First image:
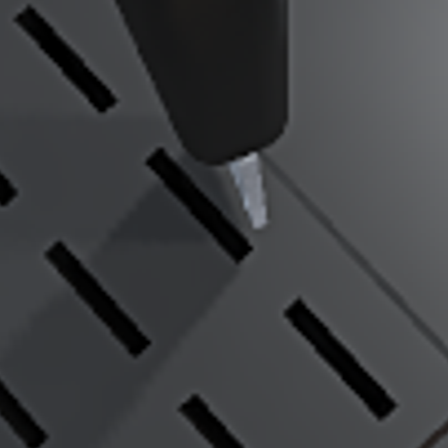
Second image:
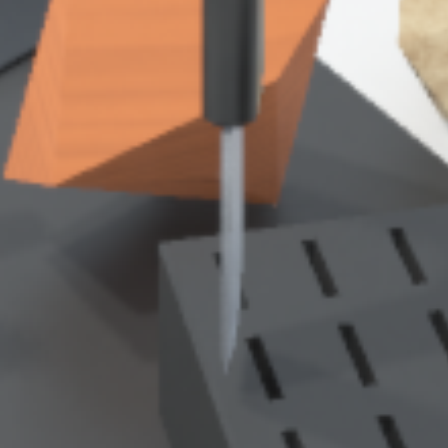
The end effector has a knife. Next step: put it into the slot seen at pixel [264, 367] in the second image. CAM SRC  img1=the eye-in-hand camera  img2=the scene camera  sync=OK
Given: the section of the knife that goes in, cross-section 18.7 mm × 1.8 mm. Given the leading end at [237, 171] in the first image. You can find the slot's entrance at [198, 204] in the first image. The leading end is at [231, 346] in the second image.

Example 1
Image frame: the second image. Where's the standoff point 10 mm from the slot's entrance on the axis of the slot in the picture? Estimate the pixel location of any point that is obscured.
[265, 330]
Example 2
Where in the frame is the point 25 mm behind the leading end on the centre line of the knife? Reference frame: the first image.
[228, 137]
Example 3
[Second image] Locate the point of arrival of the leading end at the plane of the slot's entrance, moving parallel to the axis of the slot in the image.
[230, 369]
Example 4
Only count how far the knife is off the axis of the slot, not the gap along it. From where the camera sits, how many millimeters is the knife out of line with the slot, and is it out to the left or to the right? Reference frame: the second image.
7 mm, to the left
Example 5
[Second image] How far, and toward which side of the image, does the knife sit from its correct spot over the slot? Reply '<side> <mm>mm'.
left 7mm
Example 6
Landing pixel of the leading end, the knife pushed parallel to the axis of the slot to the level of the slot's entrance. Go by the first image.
[239, 178]
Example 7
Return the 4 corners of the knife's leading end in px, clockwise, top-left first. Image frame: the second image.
[233, 320], [238, 320], [228, 372], [224, 372]
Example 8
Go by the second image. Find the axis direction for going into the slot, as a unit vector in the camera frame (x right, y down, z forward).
[-0.05, 0.79, 0.61]
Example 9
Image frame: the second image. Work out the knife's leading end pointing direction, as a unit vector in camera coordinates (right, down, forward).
[-0.04, 0.80, 0.59]
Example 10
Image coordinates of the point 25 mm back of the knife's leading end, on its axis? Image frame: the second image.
[231, 248]
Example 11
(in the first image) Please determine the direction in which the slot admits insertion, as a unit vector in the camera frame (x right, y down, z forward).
[0.13, 0.12, 0.98]
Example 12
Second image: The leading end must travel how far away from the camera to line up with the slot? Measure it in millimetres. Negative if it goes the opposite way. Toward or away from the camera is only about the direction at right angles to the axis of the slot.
1
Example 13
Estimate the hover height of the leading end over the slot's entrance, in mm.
6
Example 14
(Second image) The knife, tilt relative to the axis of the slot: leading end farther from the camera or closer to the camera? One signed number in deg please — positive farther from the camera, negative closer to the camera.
-1
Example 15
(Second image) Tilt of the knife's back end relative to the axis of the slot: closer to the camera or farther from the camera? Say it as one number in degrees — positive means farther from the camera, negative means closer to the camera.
1
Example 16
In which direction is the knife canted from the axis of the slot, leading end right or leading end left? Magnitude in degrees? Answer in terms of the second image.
1° right
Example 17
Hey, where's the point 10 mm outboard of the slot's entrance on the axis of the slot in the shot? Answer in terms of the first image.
[192, 194]
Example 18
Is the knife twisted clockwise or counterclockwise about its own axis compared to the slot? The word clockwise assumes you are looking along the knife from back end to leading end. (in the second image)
clockwise
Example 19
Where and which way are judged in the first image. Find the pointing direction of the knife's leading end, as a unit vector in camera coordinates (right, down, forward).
[0.11, 0.11, 0.99]
